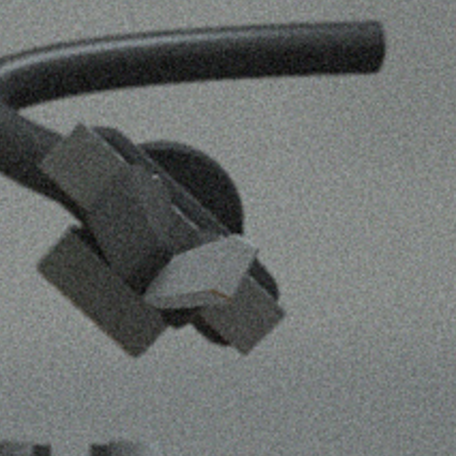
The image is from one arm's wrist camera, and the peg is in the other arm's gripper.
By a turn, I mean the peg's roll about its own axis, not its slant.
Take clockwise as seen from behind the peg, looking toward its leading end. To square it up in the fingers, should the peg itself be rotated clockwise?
No
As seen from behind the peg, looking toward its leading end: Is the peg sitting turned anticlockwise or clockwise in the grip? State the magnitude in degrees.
15° clockwise
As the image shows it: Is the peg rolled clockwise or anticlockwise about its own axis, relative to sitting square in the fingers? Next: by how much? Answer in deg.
15° anticlockwise
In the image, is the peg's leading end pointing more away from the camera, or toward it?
Toward
